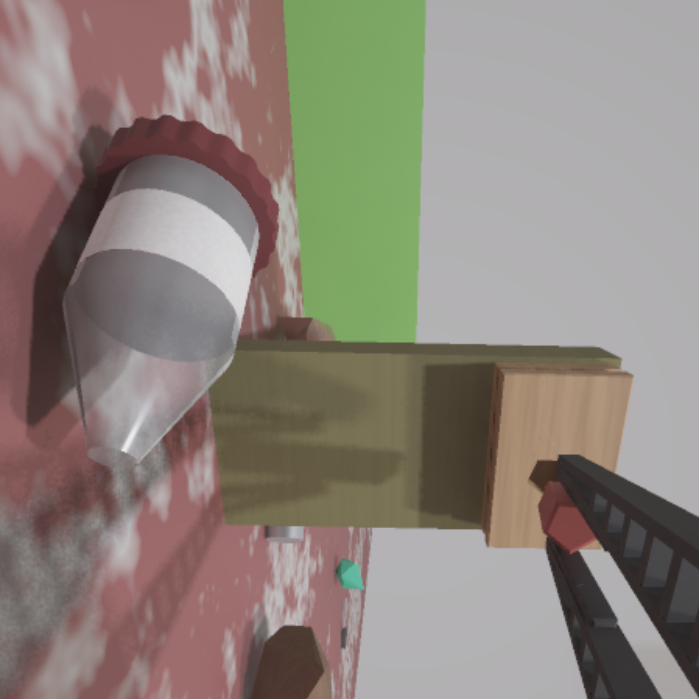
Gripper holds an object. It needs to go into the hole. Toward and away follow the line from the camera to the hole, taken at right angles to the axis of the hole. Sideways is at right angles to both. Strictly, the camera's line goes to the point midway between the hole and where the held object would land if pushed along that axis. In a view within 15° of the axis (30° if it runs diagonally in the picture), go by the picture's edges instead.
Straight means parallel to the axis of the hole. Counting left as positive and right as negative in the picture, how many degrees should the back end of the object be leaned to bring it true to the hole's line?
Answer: -2°
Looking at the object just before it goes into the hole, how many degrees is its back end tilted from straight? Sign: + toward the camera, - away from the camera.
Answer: +19°
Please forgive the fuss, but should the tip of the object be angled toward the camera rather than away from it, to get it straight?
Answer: Yes
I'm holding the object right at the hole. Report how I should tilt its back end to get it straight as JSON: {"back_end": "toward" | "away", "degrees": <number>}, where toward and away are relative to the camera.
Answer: {"back_end": "away", "degrees": 19}
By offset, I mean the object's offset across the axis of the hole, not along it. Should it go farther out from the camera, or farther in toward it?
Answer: Farther out from the camera, 0.7 mm.
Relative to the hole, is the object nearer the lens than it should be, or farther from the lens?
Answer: Nearer
